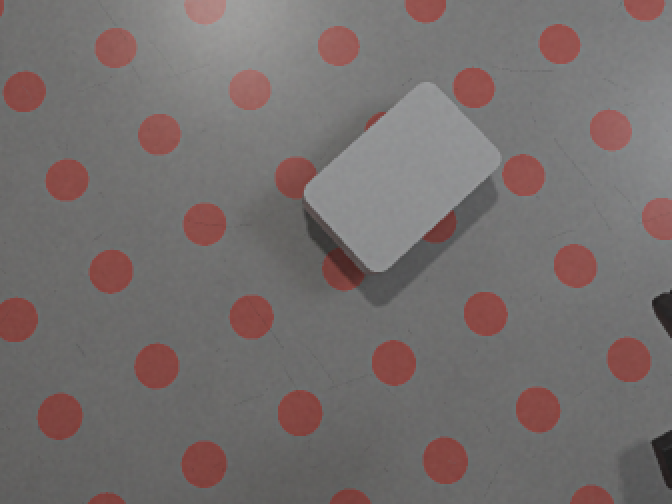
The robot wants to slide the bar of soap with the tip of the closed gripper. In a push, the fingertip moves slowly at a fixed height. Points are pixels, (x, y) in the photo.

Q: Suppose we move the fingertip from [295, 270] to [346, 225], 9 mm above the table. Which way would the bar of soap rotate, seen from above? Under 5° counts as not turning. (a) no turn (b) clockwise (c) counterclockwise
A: a
